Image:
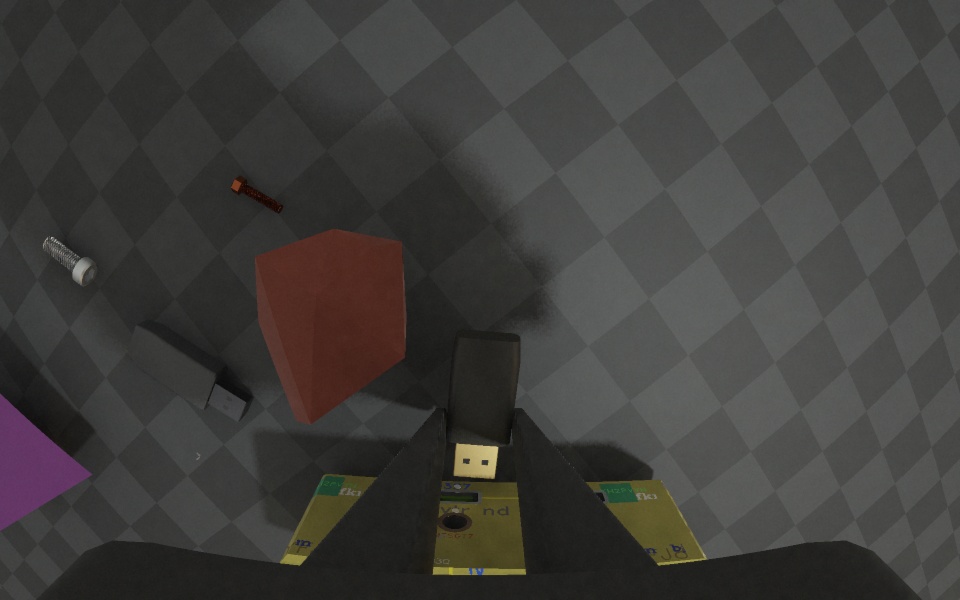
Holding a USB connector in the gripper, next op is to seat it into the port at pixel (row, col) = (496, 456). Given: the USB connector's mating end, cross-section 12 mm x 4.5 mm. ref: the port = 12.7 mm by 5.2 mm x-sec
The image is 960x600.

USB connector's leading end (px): (474, 473)
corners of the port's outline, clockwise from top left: (435, 491), (478, 492), (478, 502), (434, 500)
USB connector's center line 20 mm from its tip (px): (480, 414)
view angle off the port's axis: 57.3°
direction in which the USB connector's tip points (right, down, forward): [-0.09, 0.96, 0.28]
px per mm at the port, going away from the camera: 1.8

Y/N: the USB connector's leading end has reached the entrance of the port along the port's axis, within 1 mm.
no
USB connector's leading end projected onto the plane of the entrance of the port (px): (473, 492)

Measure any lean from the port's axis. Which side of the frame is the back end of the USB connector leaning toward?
Right

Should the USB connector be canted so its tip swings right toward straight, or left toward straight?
Right

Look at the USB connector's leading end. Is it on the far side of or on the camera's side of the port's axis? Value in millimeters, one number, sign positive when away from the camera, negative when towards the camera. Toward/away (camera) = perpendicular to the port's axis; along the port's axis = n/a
3

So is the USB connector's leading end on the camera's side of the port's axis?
no

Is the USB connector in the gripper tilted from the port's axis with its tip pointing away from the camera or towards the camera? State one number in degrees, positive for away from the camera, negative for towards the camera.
4.5

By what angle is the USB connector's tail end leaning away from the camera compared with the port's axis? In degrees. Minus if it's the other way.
-4.5

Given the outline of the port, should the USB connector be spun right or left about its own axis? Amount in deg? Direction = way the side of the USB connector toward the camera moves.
0.0°
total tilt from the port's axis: 5.7°
